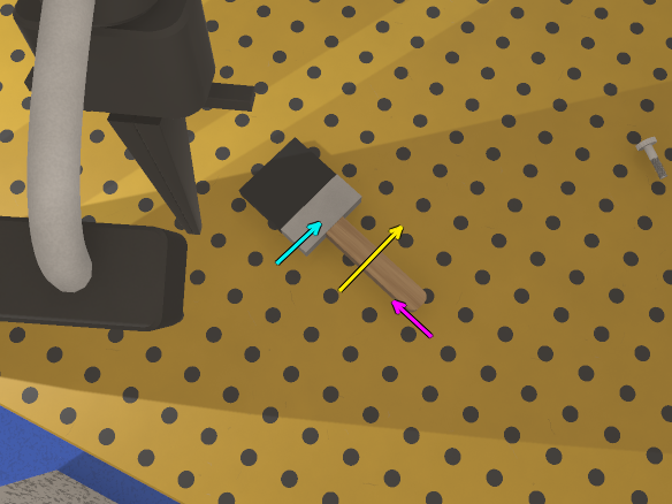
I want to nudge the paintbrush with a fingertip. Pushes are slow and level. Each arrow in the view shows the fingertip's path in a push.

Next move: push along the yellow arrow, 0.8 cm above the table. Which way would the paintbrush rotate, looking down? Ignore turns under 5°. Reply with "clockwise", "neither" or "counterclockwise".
counterclockwise
